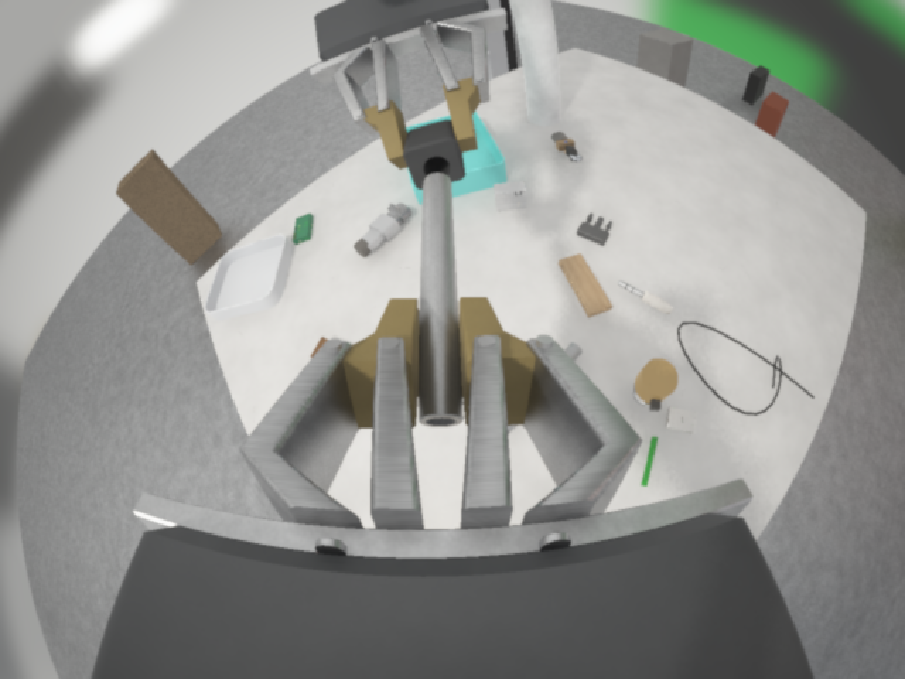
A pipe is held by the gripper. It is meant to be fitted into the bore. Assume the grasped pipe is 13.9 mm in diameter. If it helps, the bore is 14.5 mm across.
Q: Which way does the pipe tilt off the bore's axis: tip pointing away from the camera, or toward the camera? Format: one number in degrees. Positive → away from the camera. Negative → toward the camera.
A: -8

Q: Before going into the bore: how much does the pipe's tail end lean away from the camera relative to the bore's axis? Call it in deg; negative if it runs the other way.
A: +8

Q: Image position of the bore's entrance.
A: (437, 168)

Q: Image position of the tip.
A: (437, 184)

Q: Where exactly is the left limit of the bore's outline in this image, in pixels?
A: (423, 168)

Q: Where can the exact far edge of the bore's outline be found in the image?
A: (437, 180)

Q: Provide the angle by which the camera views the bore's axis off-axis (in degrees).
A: 26 deg

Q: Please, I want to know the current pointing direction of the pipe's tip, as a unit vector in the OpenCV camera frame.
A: [-0.03, -0.87, 0.48]

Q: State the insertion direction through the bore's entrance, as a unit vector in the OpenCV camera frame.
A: [-0.04, -0.80, 0.60]

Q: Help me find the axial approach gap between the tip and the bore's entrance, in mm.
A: 18 mm

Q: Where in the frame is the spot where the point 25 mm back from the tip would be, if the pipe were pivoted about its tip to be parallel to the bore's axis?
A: (437, 210)

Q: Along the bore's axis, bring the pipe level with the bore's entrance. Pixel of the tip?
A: (437, 168)
